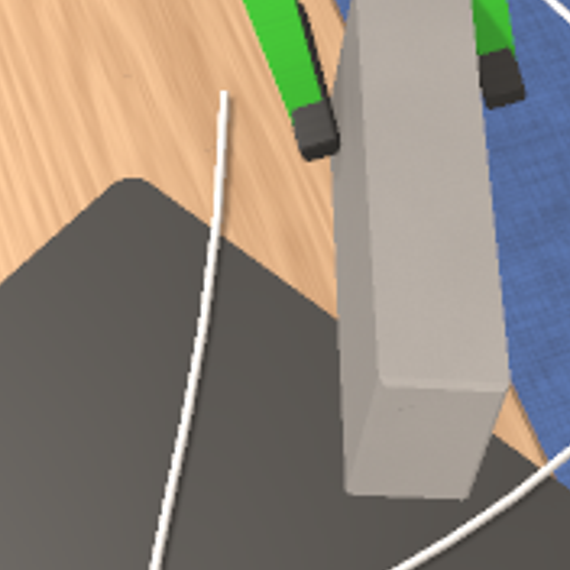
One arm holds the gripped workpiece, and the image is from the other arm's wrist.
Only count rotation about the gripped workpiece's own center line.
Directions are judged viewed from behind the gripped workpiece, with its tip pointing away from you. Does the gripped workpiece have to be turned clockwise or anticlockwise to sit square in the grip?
Clockwise

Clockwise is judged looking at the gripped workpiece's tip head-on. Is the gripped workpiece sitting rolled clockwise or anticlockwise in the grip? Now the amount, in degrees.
Clockwise, 22 deg

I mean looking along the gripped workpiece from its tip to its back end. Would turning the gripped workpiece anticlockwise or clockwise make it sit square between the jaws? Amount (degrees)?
Anticlockwise, 22 deg

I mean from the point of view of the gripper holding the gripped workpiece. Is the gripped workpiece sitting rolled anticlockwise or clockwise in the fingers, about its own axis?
Anticlockwise
